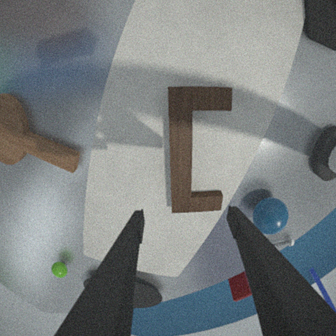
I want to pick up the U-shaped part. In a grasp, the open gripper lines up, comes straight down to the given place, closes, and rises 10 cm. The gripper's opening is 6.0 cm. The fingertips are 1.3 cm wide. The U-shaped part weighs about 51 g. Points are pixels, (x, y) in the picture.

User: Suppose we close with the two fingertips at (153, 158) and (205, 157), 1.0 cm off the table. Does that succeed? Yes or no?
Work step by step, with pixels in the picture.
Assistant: Way in: clear.
The fingers overlap it by 0.4 cm from their tips.
Width at the pads: 2.4 cm
Once gripped, the pads press on it head-on.
Weight: about 51 g
Center of mass: (190, 156), 1.2 cm horizontally from the middle of where it's gripped
The pads can hold that.
Answer: Yes
